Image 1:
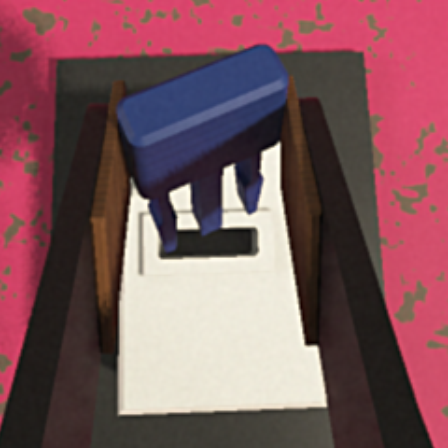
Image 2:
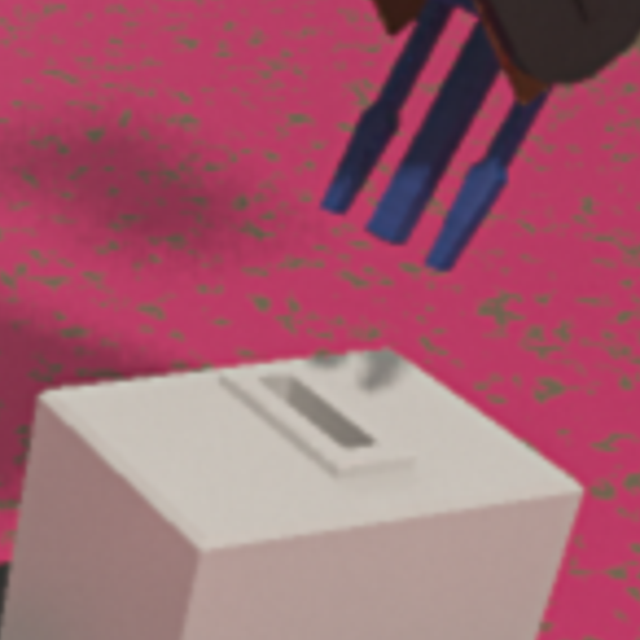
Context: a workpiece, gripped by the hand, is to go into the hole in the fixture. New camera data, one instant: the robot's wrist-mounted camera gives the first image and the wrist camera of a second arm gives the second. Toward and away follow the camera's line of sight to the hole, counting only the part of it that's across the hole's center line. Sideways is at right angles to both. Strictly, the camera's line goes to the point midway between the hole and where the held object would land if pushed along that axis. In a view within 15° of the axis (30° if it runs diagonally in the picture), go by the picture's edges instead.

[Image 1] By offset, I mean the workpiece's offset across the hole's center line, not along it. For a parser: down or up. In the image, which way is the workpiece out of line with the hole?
up
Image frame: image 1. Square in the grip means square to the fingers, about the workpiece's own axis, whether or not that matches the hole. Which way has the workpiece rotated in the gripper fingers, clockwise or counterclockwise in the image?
Counterclockwise
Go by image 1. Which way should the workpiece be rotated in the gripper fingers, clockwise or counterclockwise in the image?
Clockwise
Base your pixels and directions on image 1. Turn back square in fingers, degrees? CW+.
+23°
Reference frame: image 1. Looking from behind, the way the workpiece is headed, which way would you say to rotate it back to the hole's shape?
Clockwise.
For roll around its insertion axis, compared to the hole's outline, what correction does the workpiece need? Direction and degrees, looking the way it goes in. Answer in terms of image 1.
Clockwise 23°
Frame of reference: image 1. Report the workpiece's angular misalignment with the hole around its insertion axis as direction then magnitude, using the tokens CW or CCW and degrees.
CCW 23
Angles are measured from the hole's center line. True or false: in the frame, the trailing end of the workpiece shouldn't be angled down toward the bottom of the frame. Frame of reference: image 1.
False
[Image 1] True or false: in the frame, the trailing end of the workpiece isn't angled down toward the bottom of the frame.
True
